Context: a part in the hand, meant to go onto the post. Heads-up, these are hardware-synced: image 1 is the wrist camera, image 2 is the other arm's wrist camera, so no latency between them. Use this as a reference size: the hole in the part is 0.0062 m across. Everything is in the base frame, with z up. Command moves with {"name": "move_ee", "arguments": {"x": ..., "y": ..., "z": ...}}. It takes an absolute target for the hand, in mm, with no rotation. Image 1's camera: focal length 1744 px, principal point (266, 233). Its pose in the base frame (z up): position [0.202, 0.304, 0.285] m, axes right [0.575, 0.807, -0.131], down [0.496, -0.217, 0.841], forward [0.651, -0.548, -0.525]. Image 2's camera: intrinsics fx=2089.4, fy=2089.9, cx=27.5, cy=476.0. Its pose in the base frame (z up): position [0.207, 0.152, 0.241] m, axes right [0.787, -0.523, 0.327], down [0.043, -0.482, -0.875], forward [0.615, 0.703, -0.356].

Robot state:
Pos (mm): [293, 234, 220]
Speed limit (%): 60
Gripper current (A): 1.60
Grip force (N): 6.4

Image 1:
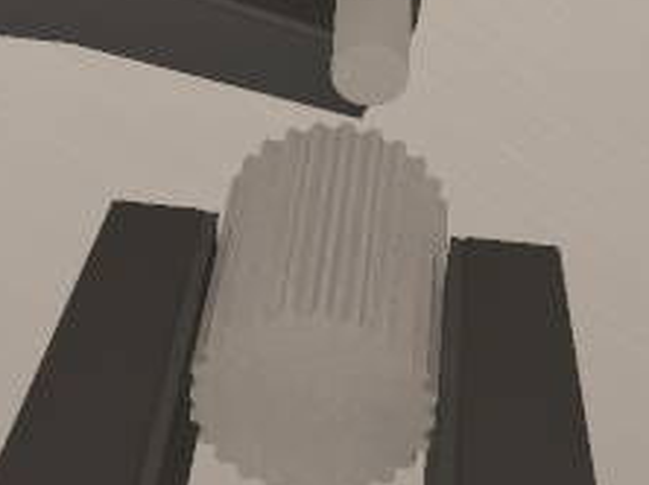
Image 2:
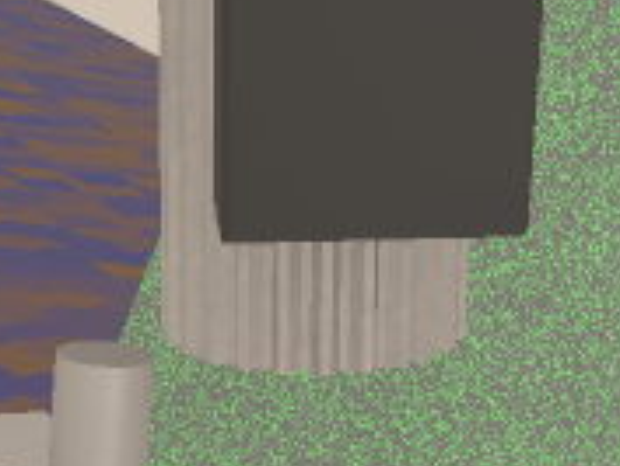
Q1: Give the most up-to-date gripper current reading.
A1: 1.60 A
